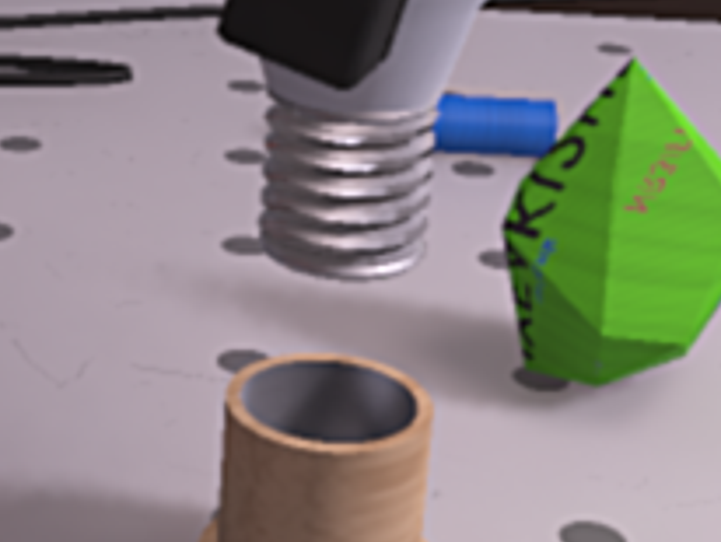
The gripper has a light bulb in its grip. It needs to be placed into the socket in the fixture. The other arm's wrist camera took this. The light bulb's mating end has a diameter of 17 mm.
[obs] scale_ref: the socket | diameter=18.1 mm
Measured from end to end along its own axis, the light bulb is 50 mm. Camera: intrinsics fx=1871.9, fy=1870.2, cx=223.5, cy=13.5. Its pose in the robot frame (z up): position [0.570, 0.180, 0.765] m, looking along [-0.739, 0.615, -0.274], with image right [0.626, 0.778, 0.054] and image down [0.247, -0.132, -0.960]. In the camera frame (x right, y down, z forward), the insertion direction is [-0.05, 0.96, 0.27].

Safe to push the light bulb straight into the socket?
Yes. It's lined up and straight, so guide it straight in.
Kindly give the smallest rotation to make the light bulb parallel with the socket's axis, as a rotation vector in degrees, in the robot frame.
[0, 0, 0]
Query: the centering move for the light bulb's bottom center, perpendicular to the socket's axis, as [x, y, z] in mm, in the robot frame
[0.3, -0.2, 0.0]
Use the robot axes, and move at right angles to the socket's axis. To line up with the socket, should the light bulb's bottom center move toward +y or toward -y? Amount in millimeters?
0.2 mm -y
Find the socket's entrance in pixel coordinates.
(329, 399)
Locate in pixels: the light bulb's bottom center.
(340, 248)
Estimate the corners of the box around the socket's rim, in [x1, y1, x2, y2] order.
[240, 359, 418, 444]
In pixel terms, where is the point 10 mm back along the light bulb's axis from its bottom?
(347, 153)
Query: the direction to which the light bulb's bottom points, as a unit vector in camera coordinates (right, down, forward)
[-0.05, 0.96, 0.27]
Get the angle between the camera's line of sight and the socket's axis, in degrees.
62.7
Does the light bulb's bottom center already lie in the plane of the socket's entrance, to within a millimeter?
no
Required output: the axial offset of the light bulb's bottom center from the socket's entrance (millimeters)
16.3
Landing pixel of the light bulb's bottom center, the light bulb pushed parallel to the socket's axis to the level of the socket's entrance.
(328, 398)
